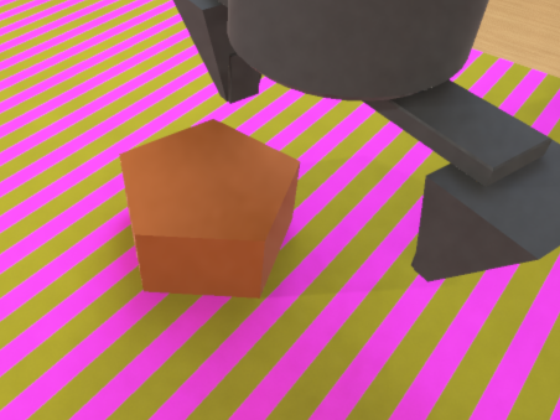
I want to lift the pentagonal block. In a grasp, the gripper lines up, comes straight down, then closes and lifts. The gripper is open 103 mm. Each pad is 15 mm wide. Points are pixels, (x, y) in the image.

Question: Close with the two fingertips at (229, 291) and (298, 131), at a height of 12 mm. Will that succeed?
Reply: Yes.
